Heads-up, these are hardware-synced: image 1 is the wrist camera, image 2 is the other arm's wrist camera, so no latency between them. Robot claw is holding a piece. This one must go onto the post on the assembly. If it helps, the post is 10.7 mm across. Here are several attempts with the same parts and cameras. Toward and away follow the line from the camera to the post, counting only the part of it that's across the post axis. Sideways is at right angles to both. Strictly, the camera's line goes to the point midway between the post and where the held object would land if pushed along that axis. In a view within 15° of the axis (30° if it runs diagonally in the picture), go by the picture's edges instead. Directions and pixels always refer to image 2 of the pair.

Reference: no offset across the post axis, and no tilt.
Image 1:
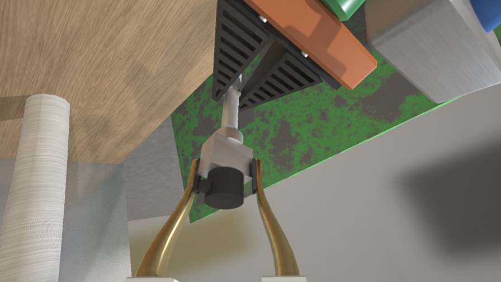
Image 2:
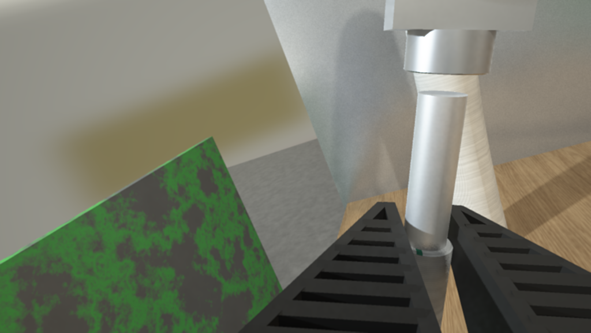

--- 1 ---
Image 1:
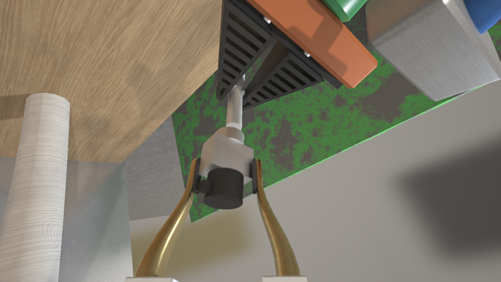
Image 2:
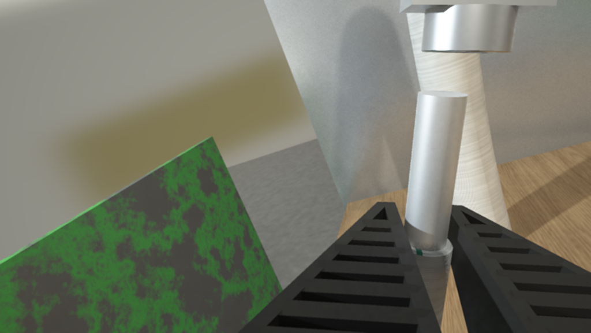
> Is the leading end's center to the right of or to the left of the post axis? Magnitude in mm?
3.4 mm right
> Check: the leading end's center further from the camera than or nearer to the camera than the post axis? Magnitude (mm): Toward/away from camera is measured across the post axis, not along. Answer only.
0.1 mm nearer
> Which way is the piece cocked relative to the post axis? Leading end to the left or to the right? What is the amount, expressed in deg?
1° right
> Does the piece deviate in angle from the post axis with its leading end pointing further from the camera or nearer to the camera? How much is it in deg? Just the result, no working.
2° nearer
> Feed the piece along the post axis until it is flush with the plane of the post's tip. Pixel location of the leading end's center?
(458, 94)

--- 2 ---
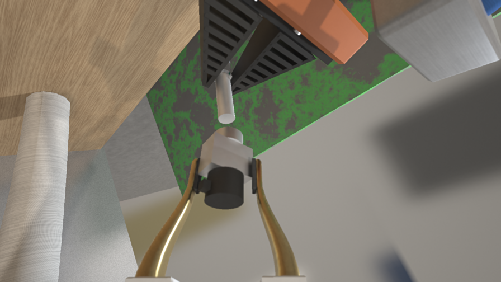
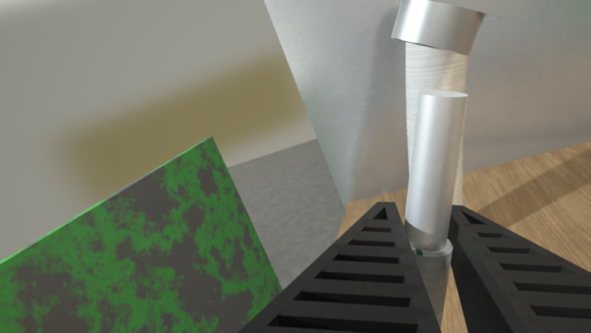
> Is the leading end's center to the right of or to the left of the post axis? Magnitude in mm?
4.0 mm left
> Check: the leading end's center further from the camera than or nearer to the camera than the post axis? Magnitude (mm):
3.1 mm further
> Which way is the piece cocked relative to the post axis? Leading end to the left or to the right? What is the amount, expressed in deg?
11° left
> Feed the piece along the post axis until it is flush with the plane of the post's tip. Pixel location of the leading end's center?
(424, 91)

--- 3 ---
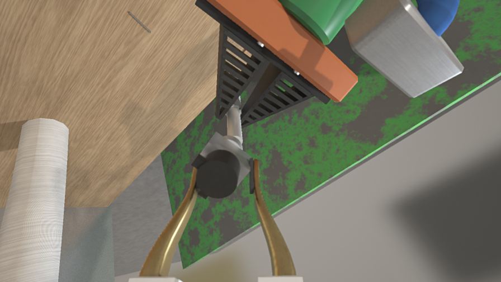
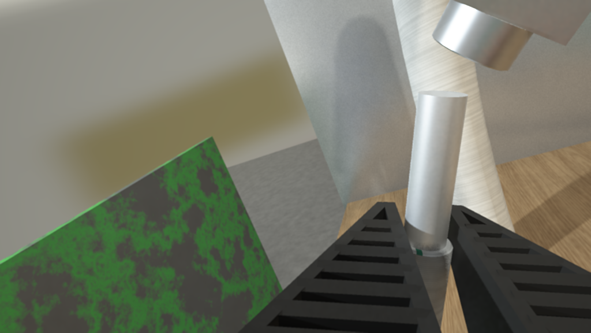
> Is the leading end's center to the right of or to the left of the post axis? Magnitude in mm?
4.4 mm right
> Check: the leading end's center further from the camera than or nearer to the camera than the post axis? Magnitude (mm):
2.0 mm further
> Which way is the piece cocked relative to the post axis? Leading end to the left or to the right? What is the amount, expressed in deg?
23° left
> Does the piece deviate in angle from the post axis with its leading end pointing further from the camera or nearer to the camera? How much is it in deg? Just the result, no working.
8° further
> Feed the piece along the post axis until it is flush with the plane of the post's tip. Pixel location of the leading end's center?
(463, 93)

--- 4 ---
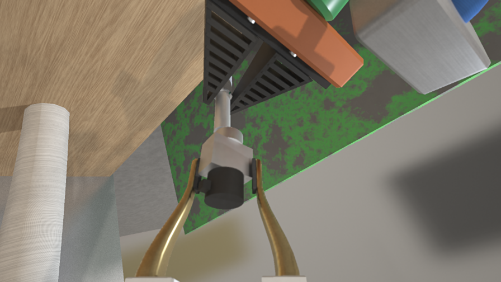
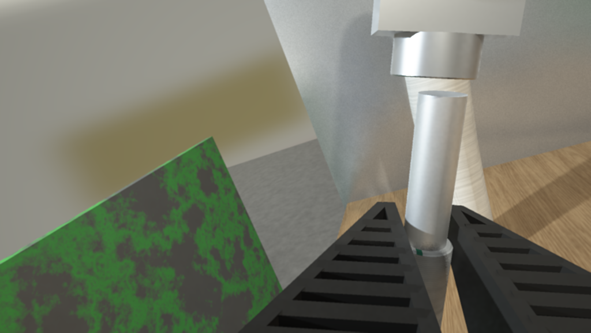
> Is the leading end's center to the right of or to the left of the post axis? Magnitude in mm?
2.5 mm left
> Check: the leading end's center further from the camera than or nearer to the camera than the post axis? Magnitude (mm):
3.4 mm nearer
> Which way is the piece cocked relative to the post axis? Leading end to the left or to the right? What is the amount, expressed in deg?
1° left
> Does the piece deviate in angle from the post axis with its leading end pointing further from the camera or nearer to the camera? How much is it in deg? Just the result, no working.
4° nearer
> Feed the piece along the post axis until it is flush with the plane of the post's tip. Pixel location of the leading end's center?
(430, 94)

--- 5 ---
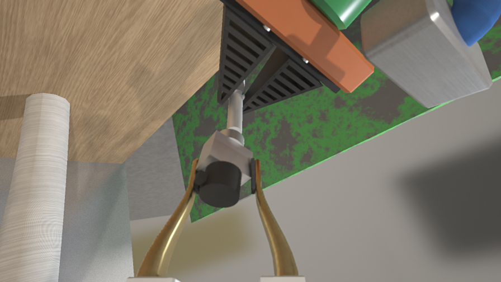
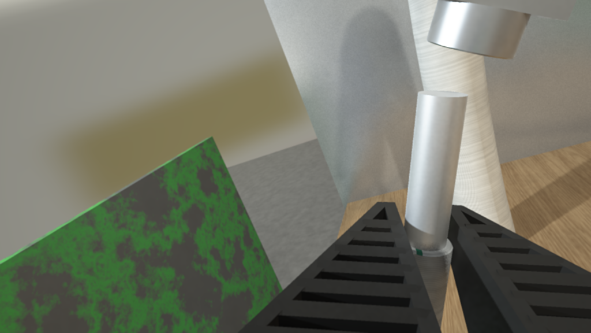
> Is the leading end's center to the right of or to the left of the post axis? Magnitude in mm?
4.1 mm right
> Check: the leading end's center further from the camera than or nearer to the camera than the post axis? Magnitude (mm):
0.6 mm nearer
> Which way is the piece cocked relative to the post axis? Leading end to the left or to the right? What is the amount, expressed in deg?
11° left
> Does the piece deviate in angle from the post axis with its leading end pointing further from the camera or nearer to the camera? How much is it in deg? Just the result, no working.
3° further
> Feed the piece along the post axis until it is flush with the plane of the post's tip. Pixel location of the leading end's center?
(462, 95)
